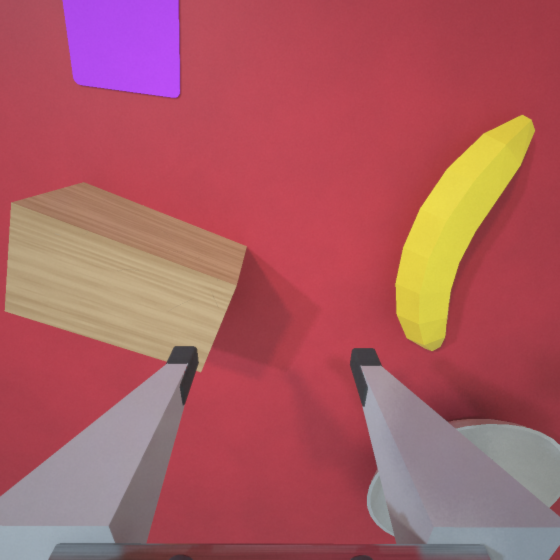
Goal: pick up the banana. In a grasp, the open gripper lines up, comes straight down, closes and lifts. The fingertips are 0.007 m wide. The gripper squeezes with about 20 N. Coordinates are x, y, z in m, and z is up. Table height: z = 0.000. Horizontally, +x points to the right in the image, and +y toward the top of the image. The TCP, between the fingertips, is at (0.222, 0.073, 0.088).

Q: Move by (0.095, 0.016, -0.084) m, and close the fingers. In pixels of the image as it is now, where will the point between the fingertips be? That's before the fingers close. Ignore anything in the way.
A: (426, 248)

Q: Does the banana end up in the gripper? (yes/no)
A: yes

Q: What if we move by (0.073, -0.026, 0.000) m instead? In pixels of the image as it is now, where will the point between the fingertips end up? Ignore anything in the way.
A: (437, 401)

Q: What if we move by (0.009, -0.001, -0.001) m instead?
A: (295, 357)

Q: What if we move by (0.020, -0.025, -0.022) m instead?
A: (313, 366)
